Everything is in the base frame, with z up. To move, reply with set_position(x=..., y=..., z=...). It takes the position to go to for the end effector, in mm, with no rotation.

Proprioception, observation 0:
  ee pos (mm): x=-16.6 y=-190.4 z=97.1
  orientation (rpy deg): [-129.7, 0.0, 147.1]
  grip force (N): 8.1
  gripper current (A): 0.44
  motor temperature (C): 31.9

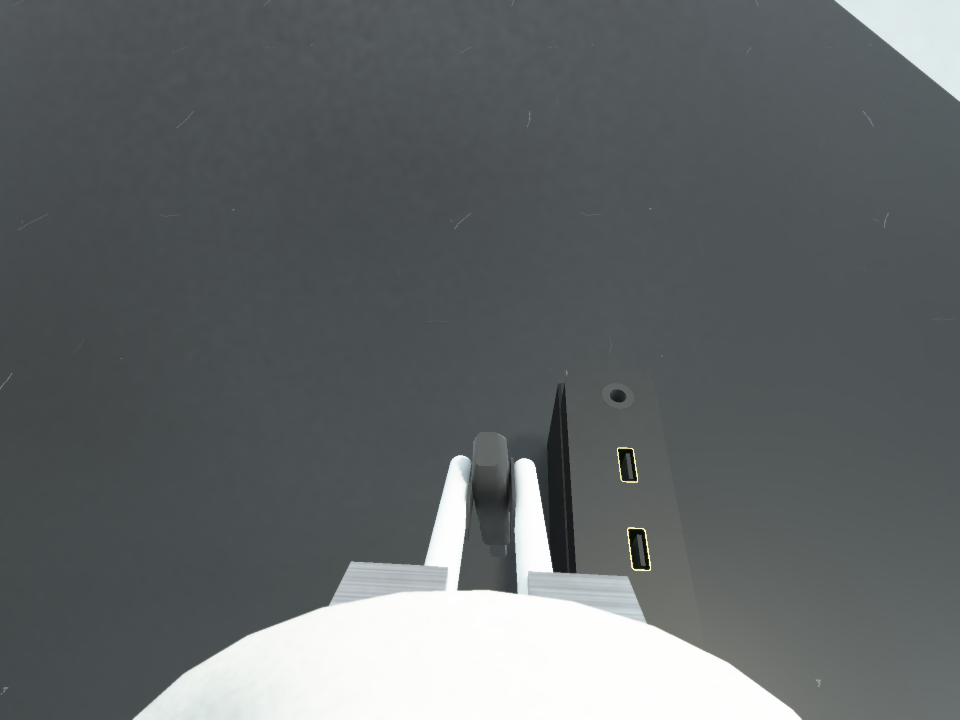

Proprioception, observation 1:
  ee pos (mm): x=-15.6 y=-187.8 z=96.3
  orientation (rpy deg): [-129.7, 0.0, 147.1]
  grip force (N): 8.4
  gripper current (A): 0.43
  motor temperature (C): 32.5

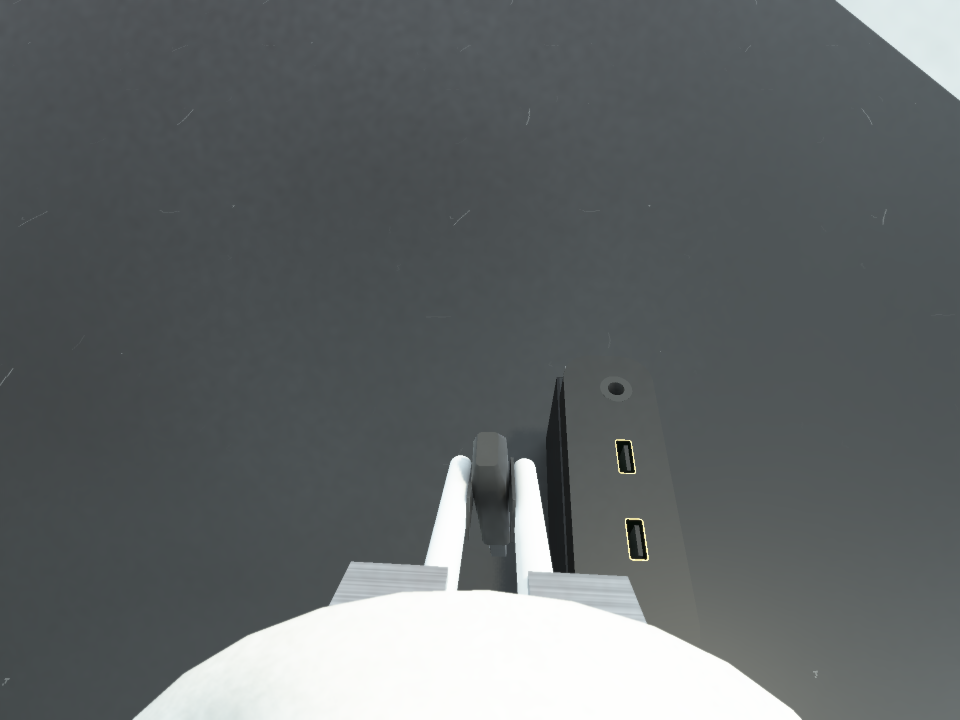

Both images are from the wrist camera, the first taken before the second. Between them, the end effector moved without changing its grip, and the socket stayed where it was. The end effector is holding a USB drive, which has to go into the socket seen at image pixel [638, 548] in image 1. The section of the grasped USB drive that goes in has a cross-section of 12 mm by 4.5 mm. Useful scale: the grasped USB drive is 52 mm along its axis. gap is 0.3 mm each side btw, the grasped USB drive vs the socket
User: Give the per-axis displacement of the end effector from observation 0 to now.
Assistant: x=1.0 y=2.6 z=-0.8
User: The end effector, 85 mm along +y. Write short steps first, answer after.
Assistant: Now at x=-15.6 y=-187.8 z=96.3
Move by x=0.0 y=85.0 z=0.0
x: -15.6 + 0.0 = -15.6
y: -187.8 + 85.0 = -102.8
z: 96.3 + 0.0 = 96.3
Final answer: set_position(x=-15.6, y=-102.8, z=96.3)
